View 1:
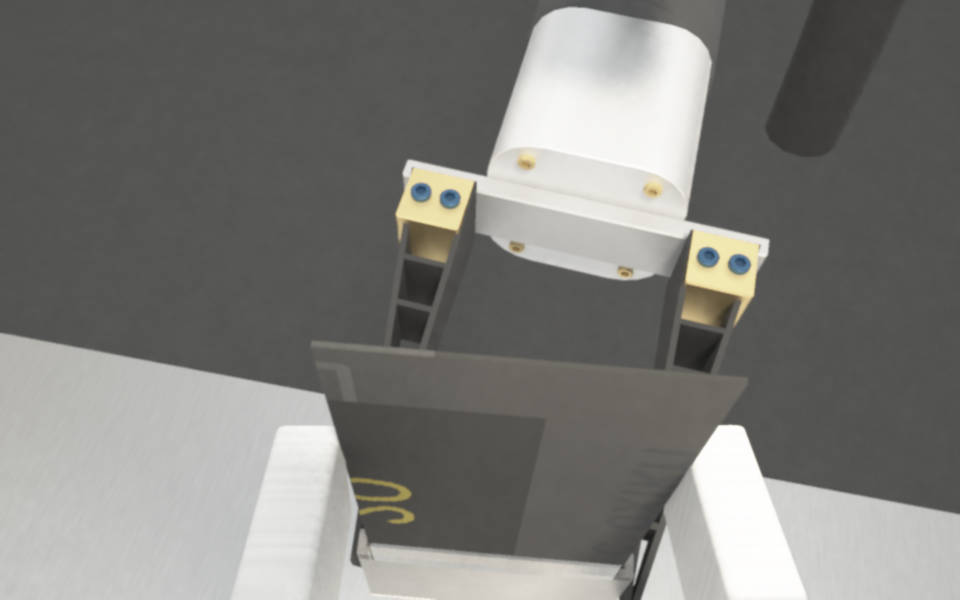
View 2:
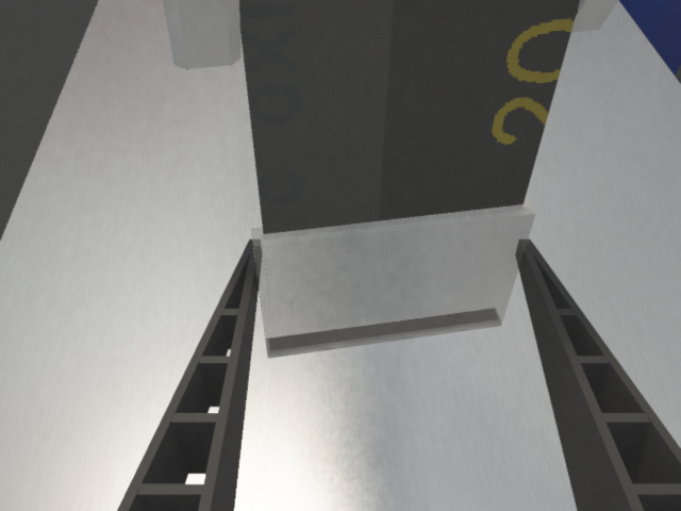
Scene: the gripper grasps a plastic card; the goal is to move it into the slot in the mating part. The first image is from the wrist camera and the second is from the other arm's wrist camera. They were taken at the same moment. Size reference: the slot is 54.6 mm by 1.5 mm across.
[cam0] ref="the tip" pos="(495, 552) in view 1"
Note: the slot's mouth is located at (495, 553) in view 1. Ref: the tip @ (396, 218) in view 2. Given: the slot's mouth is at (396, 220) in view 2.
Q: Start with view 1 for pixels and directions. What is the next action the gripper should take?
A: It's lined up and straight, so slide it straight in.
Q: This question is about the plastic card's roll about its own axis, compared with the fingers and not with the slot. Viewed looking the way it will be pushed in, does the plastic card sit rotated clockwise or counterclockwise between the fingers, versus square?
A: clockwise
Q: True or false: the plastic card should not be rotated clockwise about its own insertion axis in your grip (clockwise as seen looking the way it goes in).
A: True
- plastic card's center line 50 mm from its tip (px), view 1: (510, 466)
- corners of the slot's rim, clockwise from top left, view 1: (372, 538), (620, 560), (620, 568), (371, 545)
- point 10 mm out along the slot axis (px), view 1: (497, 539)
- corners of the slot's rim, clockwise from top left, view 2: (265, 233), (517, 204), (520, 209), (266, 238)
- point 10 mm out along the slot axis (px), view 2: (399, 182)
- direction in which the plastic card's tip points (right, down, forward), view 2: [-0.01, 0.71, 0.71]
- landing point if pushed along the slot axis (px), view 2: (396, 220)
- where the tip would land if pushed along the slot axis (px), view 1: (495, 553)
